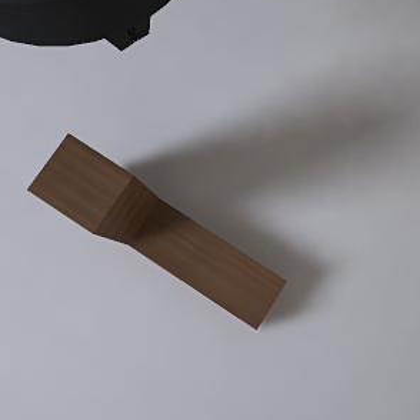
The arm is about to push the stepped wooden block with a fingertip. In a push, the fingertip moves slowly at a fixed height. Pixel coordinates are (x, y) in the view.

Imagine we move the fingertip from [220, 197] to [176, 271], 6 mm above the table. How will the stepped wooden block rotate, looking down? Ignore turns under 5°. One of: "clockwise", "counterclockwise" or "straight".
clockwise
